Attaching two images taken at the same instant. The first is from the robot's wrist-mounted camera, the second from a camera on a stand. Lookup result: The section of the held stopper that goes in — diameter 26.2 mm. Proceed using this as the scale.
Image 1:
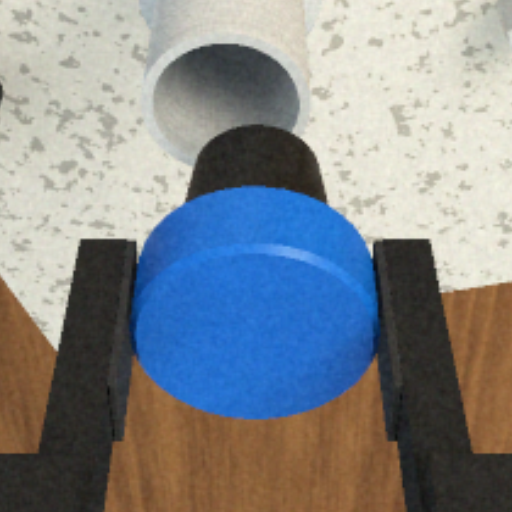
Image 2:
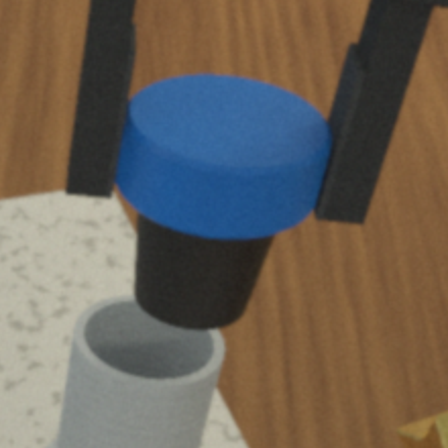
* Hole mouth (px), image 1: [225, 106]
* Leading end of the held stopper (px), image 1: [256, 176]
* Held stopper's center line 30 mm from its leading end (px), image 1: [255, 299]
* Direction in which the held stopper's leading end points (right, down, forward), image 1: [0.01, -0.58, 0.82]
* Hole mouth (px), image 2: [148, 338]
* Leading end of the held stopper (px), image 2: [189, 296]
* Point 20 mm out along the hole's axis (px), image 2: [165, 257]
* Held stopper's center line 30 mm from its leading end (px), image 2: [218, 161]
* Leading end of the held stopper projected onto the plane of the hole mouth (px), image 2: [176, 355]
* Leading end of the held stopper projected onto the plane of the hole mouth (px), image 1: [256, 127]
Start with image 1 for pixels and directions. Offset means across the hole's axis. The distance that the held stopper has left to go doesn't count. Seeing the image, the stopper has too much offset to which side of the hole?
The right
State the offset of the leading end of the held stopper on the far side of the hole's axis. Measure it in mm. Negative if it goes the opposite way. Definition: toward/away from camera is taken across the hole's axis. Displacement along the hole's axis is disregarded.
5
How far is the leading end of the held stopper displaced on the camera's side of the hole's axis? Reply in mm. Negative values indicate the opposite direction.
-5
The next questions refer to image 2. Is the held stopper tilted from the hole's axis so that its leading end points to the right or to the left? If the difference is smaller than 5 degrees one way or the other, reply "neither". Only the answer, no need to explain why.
neither
